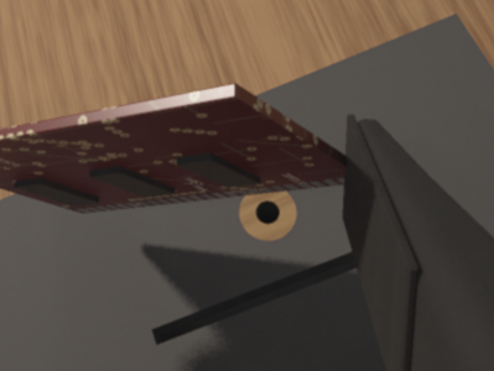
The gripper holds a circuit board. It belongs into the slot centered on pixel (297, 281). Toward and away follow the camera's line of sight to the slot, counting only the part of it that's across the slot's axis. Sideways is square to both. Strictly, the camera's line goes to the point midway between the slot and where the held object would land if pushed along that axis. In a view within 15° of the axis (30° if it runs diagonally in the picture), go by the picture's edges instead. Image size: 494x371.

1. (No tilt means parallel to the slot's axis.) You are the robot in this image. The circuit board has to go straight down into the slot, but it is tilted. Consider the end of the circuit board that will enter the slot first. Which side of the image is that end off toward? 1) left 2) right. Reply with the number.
2
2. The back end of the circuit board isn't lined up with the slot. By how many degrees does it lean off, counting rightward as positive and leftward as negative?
-19°
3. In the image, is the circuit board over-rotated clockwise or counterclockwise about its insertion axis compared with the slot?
clockwise
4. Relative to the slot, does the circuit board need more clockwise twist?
No.
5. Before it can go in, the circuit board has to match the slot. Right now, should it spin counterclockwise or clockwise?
counterclockwise
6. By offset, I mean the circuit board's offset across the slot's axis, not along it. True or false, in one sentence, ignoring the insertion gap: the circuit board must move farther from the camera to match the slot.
False, it must not move farther from the camera.
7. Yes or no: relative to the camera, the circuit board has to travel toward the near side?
Yes
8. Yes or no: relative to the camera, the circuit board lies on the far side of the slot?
Yes
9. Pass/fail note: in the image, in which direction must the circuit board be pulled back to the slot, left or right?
Right
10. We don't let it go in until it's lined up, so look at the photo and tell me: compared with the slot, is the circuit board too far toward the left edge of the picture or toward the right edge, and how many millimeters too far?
Toward the left edge, 6 mm
